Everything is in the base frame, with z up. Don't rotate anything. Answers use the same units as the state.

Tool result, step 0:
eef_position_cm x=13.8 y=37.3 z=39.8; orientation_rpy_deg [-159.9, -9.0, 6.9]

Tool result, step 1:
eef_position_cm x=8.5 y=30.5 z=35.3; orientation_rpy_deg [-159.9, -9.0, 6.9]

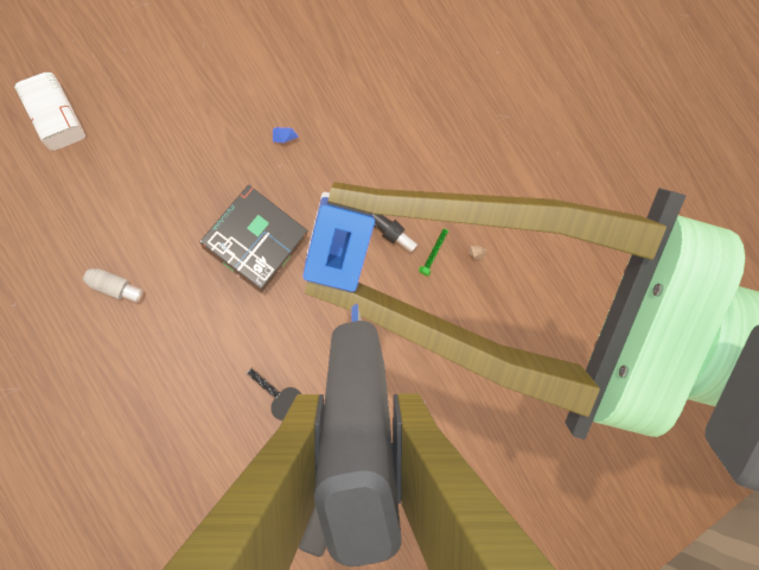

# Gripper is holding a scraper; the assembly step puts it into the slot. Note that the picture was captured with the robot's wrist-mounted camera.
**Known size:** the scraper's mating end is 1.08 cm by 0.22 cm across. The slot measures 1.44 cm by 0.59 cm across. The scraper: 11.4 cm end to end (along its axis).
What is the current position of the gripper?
x=8.5 y=30.5 z=35.3
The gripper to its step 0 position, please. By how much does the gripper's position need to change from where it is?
x=5.3 y=6.8 z=4.5
